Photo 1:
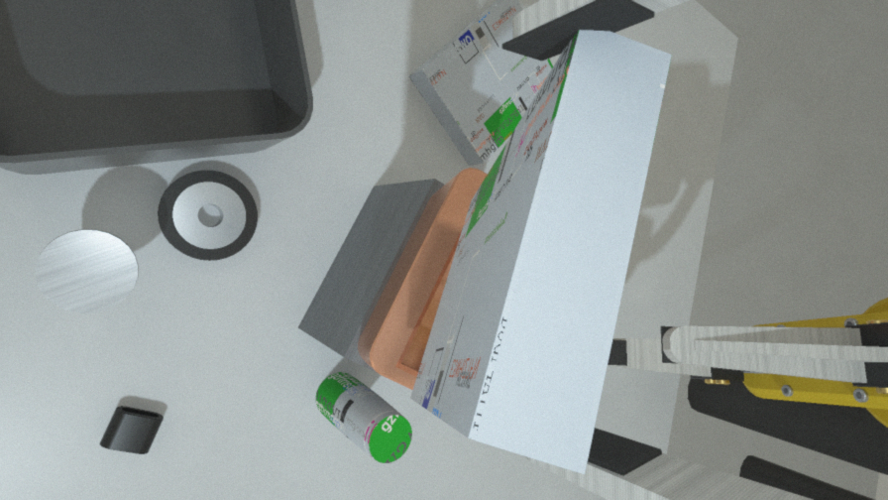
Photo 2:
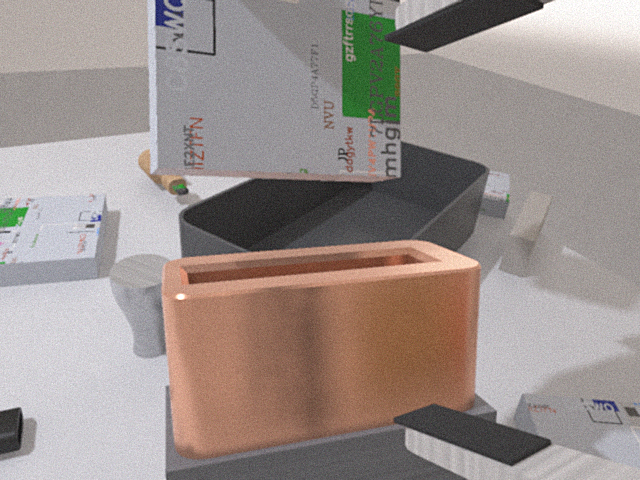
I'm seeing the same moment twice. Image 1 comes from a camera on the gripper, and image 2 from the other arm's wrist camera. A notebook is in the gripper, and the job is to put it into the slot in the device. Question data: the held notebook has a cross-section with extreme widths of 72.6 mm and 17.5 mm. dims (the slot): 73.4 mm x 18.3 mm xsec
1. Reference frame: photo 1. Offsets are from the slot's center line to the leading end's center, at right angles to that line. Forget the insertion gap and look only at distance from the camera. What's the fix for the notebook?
Move it away from the camera.
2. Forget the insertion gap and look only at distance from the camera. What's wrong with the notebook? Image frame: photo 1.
Too close to the camera.
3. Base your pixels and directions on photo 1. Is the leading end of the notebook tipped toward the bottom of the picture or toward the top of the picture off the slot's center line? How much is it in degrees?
Down, 8°
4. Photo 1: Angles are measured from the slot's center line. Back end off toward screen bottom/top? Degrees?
Toward screen top, 8°
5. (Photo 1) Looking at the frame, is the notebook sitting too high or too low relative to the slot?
Too low
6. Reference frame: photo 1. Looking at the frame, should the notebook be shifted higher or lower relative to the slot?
Higher
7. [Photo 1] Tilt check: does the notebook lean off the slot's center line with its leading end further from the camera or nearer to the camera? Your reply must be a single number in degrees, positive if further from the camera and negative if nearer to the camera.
+7
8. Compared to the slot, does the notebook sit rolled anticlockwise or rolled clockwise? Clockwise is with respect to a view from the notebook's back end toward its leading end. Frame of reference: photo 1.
Anticlockwise
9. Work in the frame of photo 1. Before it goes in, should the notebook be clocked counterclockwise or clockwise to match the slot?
clockwise
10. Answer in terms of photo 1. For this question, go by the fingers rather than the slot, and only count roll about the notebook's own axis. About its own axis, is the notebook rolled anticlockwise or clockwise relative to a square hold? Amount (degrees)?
Clockwise, 21°
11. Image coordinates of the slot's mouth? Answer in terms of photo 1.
x=462, y=289
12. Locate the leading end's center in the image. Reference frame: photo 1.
x=466, y=301
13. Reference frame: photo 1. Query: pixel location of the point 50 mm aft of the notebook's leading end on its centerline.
x=504, y=275
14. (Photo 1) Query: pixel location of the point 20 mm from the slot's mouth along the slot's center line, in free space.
x=479, y=288
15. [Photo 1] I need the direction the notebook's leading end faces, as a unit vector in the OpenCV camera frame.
[-0.14, 0.23, 0.96]
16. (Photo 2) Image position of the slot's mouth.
x=311, y=263
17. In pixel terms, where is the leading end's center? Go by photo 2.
x=281, y=175
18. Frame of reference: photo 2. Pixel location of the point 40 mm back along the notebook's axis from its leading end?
x=279, y=40
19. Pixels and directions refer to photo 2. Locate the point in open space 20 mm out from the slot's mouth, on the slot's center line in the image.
x=309, y=198
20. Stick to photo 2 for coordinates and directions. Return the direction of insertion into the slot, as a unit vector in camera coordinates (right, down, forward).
[0.02, 0.98, 0.21]
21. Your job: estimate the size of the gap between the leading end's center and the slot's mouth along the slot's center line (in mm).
26.6 mm
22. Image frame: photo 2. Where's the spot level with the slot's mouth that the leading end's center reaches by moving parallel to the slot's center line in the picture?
x=283, y=262
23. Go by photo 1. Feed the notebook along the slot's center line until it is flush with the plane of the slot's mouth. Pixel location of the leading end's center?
x=445, y=302
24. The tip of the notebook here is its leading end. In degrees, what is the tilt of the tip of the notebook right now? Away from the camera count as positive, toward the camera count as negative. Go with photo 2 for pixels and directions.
-10°
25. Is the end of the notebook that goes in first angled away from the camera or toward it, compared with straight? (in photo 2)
toward
